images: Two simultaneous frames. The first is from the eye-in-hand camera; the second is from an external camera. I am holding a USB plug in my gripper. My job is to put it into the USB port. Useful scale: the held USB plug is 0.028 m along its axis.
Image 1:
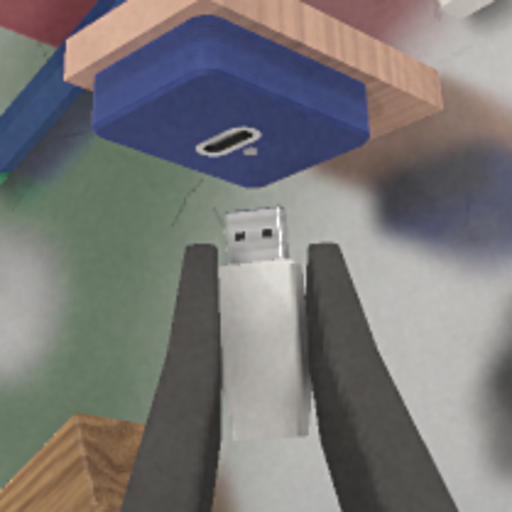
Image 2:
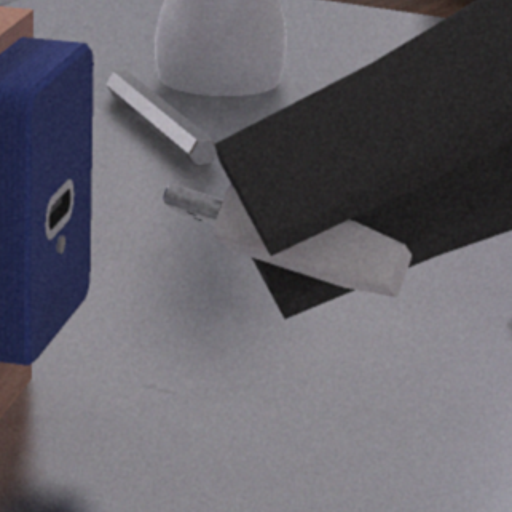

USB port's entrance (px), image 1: x=228, y=141
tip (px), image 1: x=254, y=210
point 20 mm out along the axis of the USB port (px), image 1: x=231, y=283
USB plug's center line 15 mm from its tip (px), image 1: x=263, y=330
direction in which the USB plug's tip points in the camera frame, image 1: [-0.06, -0.94, 0.33]
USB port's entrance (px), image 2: x=59, y=209
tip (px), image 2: x=172, y=197
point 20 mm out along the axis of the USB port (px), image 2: x=230, y=228
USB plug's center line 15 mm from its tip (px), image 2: x=294, y=237
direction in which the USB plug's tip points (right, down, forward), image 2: [-0.91, -0.30, 0.28]
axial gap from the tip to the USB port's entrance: 11.8 mm
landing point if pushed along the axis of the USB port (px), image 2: x=73, y=186
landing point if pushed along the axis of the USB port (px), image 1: x=251, y=126
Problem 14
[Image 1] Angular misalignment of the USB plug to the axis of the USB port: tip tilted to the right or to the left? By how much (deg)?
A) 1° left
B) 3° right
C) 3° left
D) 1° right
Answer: C
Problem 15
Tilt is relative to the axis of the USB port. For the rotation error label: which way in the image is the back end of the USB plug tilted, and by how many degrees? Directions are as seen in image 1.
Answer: Right, 3°
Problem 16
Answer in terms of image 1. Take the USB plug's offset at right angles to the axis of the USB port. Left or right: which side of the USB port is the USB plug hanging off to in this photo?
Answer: right
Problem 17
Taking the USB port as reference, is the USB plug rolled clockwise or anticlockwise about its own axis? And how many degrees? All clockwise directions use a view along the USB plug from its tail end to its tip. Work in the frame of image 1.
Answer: 29° clockwise
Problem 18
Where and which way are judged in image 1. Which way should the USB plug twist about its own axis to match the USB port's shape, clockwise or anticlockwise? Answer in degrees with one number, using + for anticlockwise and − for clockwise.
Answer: 29
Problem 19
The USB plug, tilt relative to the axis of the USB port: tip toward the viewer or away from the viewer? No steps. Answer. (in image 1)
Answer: toward
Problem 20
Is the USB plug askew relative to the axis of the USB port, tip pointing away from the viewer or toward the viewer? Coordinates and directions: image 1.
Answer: toward
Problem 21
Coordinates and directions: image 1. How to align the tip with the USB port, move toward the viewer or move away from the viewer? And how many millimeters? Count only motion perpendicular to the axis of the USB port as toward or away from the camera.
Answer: 4.6 mm away
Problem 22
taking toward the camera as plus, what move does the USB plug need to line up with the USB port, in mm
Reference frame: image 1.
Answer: -4.6 mm
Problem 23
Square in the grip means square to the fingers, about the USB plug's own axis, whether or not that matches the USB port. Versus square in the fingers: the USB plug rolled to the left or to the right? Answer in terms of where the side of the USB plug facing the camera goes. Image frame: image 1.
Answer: left
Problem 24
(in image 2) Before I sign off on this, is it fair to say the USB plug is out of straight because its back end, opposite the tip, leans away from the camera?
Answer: No
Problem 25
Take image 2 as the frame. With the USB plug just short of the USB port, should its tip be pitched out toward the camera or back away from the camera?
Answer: Out toward the camera
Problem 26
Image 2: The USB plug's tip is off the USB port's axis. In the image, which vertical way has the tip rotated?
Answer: Up
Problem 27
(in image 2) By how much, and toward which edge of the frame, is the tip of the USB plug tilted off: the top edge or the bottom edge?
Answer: 11° toward the top edge
